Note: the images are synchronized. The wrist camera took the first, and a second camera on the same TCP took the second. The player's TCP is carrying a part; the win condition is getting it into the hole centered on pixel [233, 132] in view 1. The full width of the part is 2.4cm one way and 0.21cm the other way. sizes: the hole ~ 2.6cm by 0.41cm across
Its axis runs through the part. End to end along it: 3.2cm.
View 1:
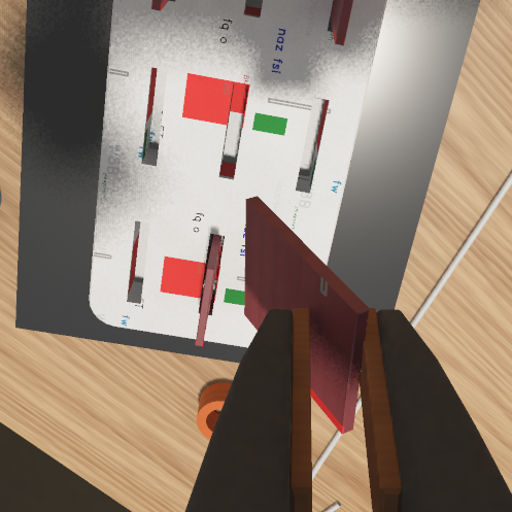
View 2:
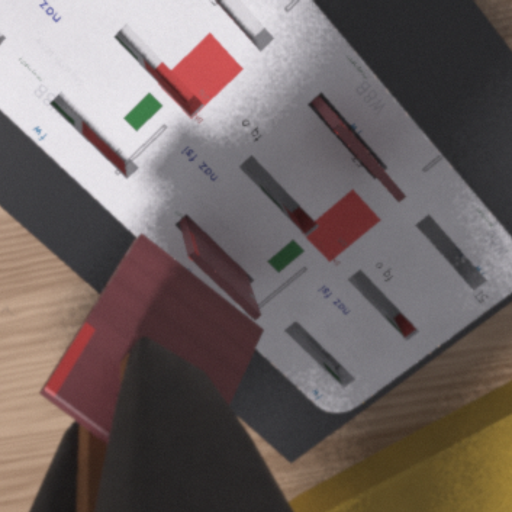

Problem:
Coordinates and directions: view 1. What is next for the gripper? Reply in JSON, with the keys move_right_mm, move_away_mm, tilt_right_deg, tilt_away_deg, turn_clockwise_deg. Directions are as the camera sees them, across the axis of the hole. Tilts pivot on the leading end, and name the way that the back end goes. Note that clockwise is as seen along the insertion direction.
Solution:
{"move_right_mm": -7.5, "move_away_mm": 7.4, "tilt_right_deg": -32, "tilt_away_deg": -6, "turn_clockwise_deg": 11}
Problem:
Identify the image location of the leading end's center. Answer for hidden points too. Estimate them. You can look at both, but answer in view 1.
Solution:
[249, 257]
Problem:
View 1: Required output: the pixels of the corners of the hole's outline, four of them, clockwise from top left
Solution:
[233, 82], [249, 85], [233, 179], [218, 177]
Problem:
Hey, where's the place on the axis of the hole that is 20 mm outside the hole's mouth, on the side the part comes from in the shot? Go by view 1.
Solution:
[228, 157]
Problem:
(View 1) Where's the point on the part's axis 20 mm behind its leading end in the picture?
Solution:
[311, 326]
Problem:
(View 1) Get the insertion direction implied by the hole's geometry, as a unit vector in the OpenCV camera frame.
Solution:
[0.01, -0.48, 0.88]
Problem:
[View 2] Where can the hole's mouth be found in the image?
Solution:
[159, 71]
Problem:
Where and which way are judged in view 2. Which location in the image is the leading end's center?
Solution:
[200, 284]
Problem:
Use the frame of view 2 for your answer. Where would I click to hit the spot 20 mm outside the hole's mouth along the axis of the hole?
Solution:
[166, 95]
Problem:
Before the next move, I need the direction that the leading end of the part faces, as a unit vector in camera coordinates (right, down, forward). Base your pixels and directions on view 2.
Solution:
[0.43, -0.71, 0.56]
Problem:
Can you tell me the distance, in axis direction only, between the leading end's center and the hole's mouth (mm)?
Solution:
87.6
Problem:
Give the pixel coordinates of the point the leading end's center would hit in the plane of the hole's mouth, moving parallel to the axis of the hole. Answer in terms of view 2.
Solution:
[158, 117]
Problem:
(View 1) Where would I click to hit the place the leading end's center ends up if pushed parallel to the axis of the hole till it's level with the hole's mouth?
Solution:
[266, 110]
